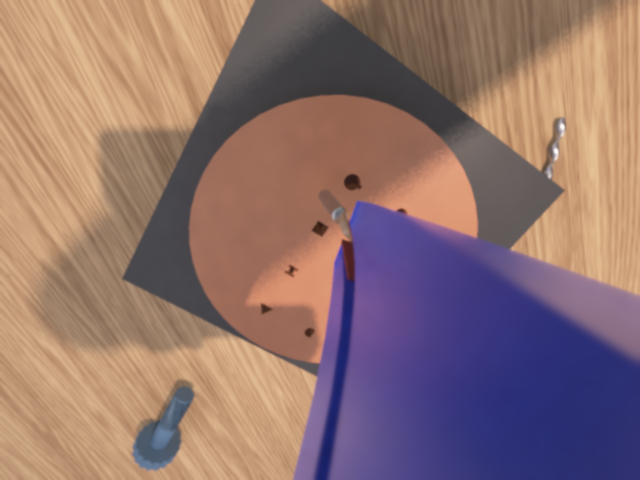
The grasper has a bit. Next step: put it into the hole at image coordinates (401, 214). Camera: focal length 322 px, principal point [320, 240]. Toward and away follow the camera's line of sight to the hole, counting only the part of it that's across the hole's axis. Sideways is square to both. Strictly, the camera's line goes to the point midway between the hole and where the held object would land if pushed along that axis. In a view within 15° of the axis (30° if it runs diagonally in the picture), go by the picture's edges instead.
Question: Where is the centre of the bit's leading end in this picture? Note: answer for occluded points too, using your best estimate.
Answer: [324, 195]
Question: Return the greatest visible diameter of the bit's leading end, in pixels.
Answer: 11 px
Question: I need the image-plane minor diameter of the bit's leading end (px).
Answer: 10 px
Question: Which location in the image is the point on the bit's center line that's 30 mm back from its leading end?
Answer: [341, 217]
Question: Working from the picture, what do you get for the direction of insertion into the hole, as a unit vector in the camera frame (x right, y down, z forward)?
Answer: [0.00, -0.36, 0.93]
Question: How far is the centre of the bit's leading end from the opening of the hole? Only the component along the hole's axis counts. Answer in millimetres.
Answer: 21.9 mm
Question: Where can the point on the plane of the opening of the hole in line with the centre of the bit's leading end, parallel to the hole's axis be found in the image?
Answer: [324, 185]
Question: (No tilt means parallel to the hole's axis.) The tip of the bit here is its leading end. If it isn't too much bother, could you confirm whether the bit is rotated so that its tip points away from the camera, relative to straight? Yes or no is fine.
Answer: No
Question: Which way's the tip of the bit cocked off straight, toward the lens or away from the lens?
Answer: Toward
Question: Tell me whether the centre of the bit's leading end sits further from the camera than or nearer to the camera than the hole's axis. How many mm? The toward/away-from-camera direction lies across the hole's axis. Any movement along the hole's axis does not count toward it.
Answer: Nearer, 32.6 mm
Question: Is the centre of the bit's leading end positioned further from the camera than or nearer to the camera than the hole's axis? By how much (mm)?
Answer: Nearer, 32.6 mm
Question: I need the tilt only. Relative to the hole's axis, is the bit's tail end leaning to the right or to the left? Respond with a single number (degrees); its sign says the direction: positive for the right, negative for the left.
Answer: 9
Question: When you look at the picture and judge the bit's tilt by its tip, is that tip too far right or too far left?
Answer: The tip is too far left.
